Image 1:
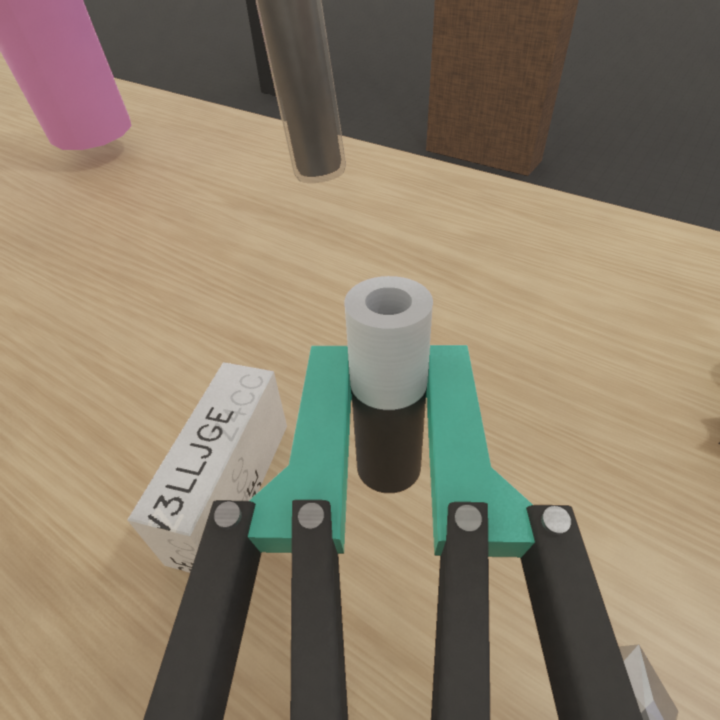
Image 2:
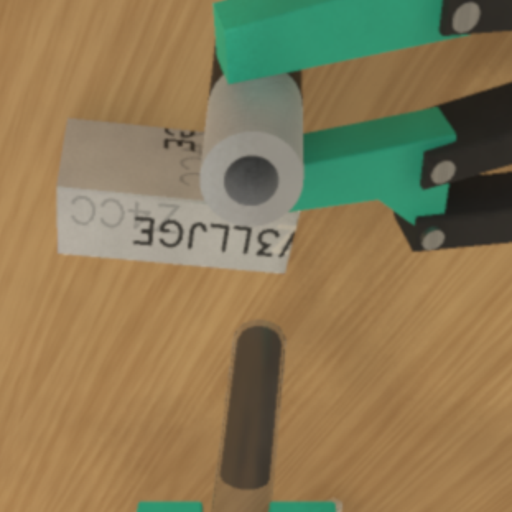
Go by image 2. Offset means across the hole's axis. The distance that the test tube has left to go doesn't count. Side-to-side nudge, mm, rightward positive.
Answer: -2.5 mm
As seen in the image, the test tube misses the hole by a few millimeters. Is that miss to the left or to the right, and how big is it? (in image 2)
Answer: To the right, 2.5 mm
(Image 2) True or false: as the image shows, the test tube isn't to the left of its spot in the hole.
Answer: True
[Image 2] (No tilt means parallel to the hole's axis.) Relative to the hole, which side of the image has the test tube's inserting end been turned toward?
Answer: Right
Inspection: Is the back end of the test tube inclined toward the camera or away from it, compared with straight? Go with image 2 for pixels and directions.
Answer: The back end is inclined 6° away from the camera.
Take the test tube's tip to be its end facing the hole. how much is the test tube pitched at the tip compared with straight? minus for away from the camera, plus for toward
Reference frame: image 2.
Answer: +6°
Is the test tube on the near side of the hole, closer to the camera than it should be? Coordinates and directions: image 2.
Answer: No
